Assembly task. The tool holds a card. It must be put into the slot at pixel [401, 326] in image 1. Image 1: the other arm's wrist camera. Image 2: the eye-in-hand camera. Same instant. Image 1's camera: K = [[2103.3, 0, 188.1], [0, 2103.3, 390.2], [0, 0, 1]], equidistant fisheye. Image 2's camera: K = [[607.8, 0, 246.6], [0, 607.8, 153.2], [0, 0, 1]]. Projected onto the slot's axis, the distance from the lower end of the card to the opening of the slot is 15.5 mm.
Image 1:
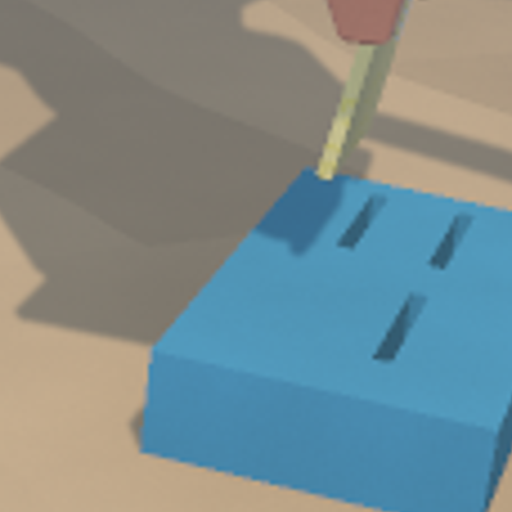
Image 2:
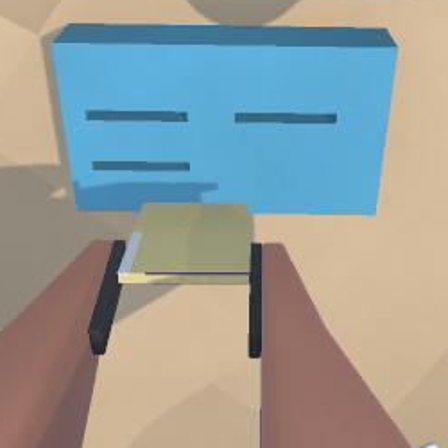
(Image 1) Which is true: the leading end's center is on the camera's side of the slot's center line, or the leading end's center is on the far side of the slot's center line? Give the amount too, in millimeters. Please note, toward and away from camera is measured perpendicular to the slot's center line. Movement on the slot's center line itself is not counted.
23.1 mm to the far side
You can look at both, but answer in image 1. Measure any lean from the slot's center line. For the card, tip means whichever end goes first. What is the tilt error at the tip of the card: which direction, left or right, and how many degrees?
Left, 10°
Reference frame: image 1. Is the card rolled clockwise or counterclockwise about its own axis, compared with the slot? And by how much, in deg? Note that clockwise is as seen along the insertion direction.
0°
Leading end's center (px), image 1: [343, 152]
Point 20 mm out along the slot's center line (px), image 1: [423, 190]
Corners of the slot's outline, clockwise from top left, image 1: [411, 292], [429, 296], [391, 363], [372, 358]
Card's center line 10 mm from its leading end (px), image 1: [363, 90]
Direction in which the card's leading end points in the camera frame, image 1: [-0.26, 0.83, 0.49]
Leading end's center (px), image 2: [195, 206]
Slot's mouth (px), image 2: [285, 118]
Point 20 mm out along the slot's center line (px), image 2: [289, 159]
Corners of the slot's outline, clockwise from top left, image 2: [234, 112], [337, 113], [336, 123], [234, 122]
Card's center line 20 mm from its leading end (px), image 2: [189, 247]
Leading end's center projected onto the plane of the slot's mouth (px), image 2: [201, 172]
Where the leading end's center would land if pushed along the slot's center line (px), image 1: [329, 251]
